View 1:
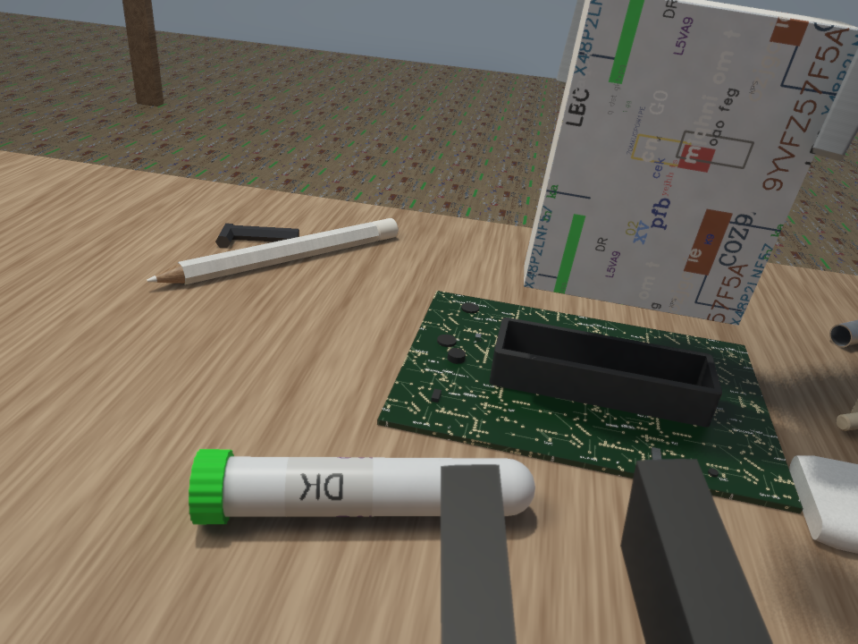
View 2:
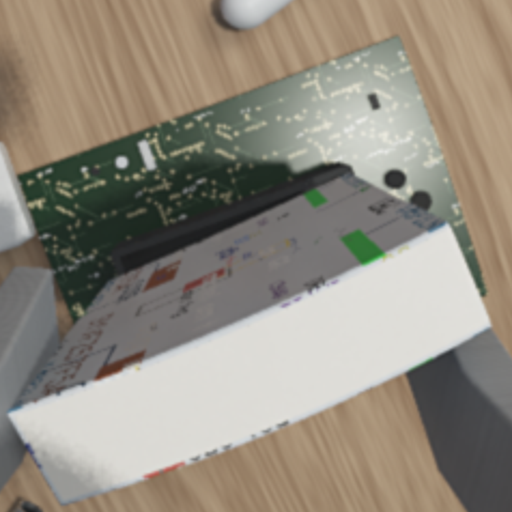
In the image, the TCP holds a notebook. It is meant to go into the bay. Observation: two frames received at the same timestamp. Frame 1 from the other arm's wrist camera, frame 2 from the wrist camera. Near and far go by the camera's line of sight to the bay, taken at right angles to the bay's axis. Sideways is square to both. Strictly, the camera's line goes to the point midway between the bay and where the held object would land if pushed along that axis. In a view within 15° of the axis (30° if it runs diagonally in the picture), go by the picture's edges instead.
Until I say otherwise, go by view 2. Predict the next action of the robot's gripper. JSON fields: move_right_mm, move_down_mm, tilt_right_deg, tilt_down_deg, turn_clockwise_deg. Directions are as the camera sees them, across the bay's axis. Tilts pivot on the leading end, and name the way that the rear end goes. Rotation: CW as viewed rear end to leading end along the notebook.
{"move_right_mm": 2.4, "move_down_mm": 1.8, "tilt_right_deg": 3, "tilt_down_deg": 0, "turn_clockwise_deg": 5}

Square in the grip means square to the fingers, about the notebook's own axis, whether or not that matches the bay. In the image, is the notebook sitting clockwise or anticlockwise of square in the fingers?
anticlockwise

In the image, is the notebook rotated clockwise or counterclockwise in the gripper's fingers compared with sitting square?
counterclockwise

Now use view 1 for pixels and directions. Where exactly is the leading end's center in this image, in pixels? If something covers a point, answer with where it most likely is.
[627, 293]

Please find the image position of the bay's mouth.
[605, 352]

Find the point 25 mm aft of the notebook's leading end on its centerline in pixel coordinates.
[648, 227]

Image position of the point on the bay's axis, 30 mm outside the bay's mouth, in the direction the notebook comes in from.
[624, 280]

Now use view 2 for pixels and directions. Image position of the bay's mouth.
[244, 247]

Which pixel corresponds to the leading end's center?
[242, 258]

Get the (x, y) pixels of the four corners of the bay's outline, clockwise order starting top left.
[119, 256], [346, 173], [368, 235], [143, 318]

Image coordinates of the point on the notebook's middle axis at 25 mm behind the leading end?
[242, 280]

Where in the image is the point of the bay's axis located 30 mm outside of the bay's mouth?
[251, 267]

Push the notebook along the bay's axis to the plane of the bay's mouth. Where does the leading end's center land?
[237, 242]

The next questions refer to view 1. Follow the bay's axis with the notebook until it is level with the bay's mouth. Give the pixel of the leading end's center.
[610, 356]

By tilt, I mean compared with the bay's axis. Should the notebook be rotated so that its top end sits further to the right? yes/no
no

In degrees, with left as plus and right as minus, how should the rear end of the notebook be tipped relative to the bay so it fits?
+2.9°
